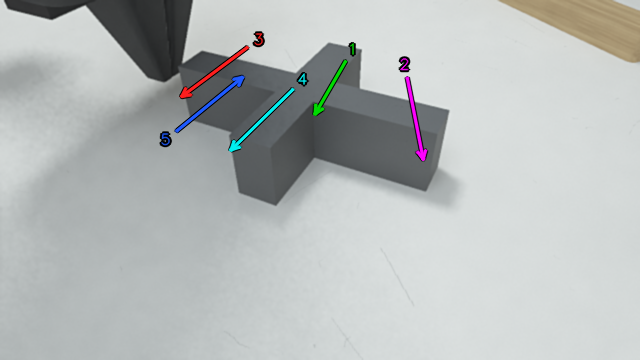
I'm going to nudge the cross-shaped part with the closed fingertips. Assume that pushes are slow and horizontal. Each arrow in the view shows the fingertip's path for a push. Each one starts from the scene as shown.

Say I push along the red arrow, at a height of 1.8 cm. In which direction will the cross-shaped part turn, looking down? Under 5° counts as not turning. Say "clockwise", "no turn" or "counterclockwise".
counterclockwise

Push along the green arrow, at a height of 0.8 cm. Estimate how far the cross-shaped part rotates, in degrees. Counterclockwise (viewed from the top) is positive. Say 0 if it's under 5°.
0
